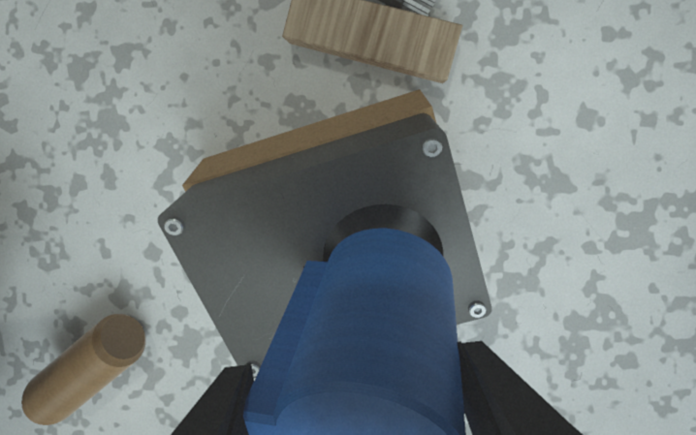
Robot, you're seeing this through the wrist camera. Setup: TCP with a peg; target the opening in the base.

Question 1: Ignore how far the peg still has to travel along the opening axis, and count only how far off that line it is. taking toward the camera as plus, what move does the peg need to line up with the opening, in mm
+2.2 mm

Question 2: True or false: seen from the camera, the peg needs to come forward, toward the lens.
True

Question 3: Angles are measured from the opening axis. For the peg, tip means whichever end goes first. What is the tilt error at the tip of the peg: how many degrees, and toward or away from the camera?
5.9° toward the camera

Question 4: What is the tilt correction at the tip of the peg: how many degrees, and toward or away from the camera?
5.9° away from the camera

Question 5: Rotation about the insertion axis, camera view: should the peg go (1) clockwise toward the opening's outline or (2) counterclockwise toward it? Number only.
2

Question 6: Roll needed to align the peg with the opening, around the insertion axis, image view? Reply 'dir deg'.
ccw 15.3

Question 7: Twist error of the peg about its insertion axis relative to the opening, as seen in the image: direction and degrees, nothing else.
clockwise 15.3°

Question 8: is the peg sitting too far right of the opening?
yes

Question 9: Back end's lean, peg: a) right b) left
b

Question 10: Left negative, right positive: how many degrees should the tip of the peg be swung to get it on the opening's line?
-10.9°

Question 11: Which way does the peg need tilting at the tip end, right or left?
Left
